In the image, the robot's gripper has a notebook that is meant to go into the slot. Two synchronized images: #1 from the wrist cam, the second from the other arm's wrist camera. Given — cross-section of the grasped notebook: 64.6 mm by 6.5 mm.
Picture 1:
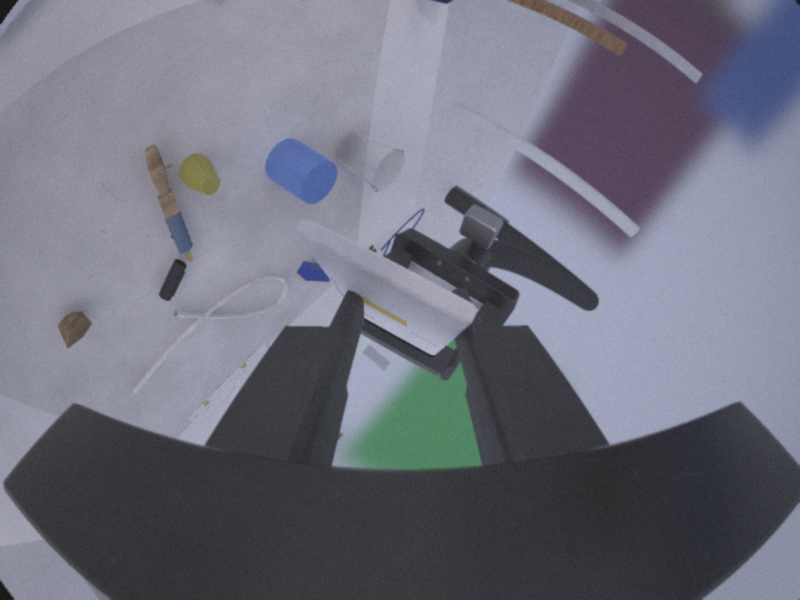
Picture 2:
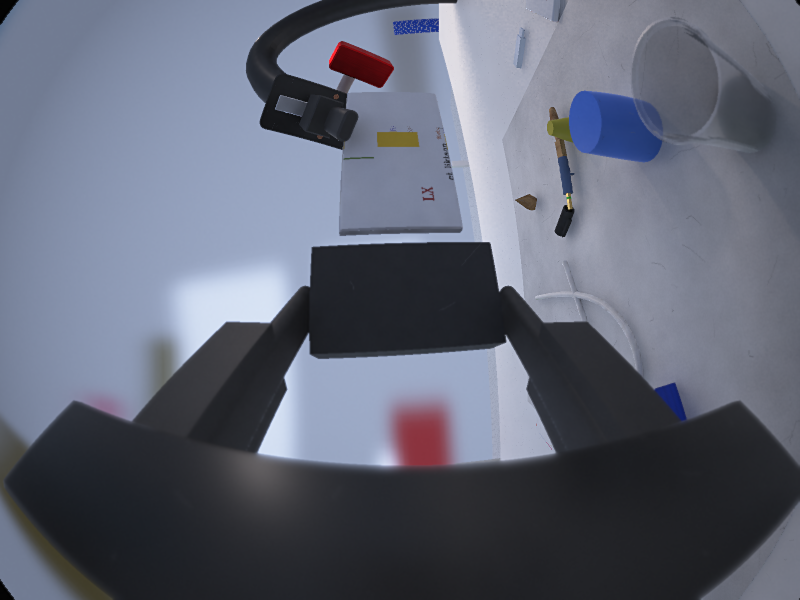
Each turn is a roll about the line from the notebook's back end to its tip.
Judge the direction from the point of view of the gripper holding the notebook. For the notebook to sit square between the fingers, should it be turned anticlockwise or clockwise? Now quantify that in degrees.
anticlockwise, 29°
